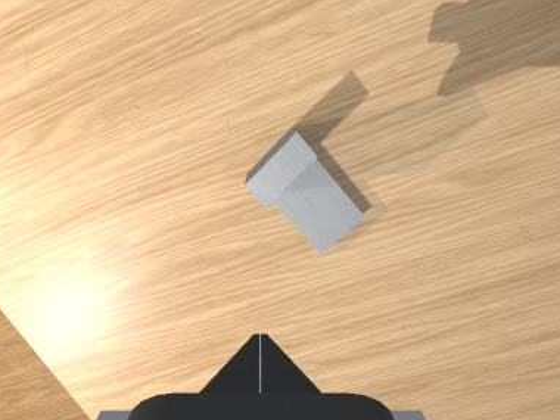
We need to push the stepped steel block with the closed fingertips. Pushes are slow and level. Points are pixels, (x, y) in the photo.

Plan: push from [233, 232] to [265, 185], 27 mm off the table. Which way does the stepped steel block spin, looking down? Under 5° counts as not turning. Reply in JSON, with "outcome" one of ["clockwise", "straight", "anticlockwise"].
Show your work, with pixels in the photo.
In the photo, it goes mostly up.
The center of mass is at [293, 182].
The push's line passes left of the center of mass.
Pushing up, left of the center of mass, turns it clockwise.
Answer: {"outcome": "clockwise"}
